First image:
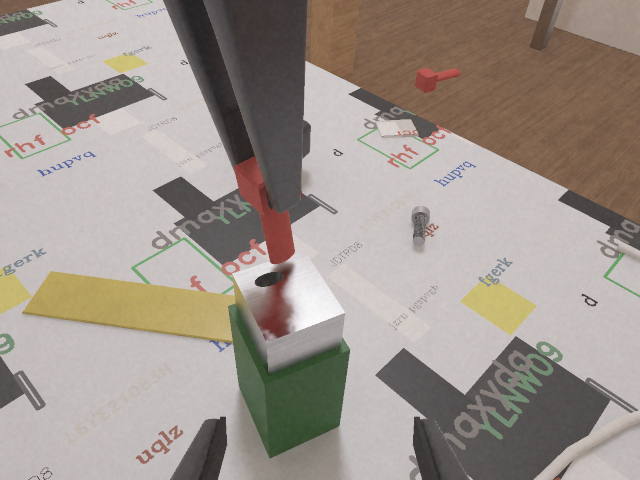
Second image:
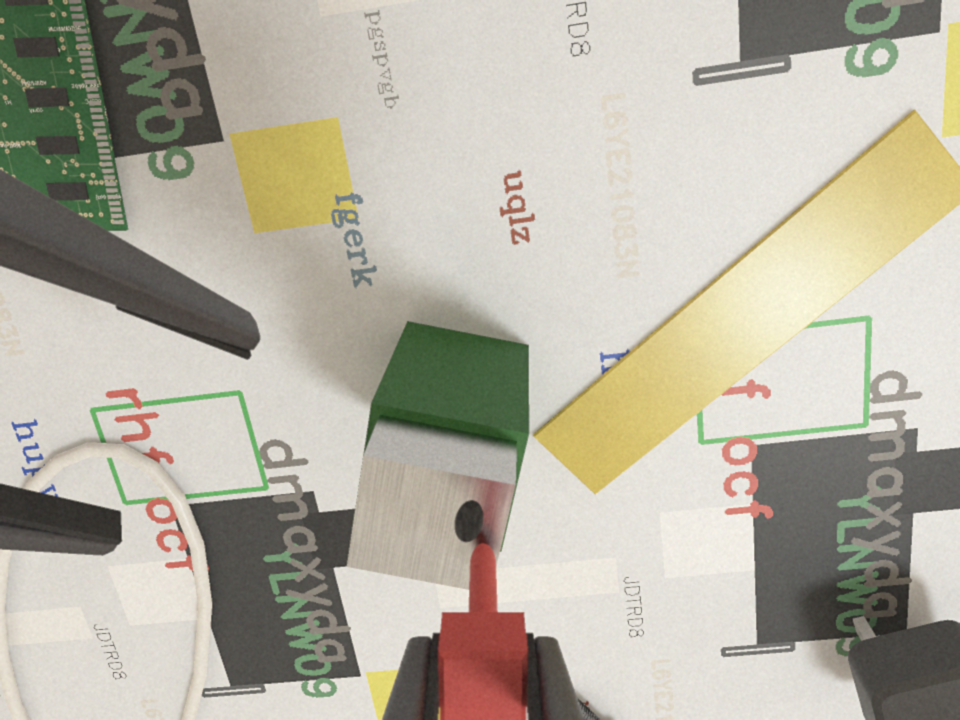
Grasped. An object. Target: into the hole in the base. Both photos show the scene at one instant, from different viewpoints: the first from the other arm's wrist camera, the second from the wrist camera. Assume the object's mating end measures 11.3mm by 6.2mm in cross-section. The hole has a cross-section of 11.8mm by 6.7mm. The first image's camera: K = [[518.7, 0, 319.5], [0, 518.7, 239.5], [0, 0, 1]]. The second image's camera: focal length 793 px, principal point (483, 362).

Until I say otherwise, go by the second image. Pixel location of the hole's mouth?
(468, 521)
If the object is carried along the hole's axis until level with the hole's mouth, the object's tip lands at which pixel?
(483, 553)
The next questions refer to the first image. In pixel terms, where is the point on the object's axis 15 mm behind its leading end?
(277, 229)
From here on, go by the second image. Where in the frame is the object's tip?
(483, 564)
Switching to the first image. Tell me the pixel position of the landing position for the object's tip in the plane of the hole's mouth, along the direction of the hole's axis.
(282, 264)
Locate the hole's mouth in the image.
(269, 279)
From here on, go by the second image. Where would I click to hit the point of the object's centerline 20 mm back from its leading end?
(483, 613)
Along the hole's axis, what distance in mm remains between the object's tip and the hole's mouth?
4.3 mm
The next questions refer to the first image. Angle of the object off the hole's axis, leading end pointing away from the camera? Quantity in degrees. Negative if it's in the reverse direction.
1
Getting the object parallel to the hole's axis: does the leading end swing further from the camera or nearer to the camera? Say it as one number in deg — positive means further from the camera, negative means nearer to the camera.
-1
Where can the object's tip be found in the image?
(282, 256)
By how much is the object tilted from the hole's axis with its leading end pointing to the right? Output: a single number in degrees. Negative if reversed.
7
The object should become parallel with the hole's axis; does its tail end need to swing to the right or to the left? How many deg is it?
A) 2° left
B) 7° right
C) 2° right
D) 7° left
B
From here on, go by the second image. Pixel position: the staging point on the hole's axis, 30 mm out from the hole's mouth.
(458, 604)
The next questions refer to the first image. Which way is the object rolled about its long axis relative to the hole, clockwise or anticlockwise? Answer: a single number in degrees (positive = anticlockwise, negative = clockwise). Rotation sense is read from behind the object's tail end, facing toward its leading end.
11
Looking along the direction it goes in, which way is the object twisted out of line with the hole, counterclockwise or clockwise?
It's twisted 11° counterclockwise out of line.
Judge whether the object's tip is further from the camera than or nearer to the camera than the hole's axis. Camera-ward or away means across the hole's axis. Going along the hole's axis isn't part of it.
Further
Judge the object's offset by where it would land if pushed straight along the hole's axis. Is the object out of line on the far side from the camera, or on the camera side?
On the far side from the camera, 7.7 mm.
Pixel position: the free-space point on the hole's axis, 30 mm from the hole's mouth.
(266, 222)
